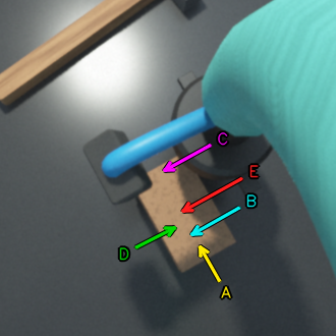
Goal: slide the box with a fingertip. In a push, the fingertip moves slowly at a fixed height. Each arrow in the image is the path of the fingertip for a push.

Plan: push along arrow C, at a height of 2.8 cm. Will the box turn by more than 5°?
Yes
